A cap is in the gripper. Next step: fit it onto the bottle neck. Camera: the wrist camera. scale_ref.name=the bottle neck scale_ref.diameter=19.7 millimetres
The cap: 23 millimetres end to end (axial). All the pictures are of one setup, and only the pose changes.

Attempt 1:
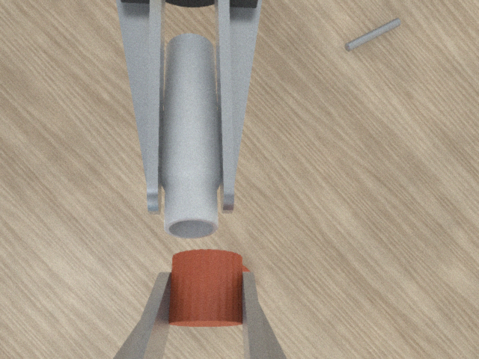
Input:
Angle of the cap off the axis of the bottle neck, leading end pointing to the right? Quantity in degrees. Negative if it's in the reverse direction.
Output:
3
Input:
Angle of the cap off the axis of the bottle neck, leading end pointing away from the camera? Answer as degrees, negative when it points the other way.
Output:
-6
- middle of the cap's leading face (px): (207, 257)

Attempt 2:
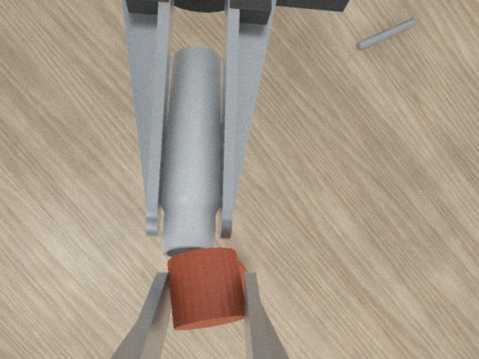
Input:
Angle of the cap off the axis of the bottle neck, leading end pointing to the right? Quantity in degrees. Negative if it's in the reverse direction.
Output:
-9
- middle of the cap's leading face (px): (202, 257)

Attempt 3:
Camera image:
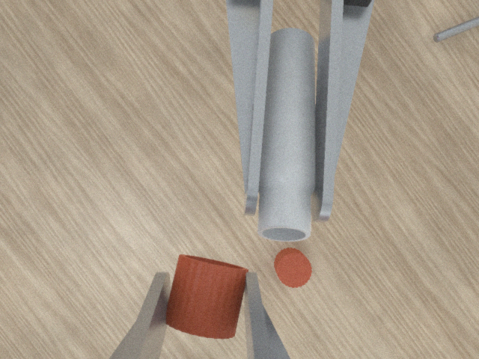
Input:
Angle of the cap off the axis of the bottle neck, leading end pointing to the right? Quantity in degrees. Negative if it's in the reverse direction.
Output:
8
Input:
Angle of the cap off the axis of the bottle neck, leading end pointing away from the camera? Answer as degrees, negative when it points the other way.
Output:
-15
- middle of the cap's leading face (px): (214, 262)

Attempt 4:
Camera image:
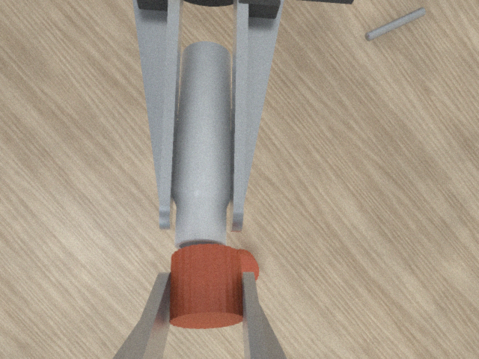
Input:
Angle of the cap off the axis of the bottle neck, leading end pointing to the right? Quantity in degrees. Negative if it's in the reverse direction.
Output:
-2
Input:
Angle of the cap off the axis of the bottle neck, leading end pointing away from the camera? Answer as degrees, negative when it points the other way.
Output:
8
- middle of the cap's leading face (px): (206, 256)

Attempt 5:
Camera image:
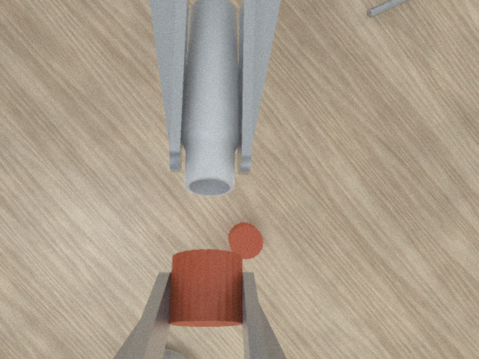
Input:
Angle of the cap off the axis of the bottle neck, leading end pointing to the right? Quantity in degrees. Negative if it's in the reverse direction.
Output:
0
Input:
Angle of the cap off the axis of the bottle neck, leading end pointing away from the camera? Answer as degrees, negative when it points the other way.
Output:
0
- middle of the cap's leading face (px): (207, 257)

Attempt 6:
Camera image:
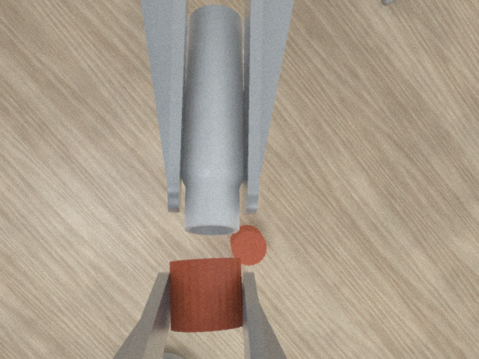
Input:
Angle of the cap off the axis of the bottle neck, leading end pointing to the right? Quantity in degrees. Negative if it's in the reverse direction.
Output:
-3
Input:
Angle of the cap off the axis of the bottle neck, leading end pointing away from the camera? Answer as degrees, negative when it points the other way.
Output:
-5
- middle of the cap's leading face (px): (205, 260)
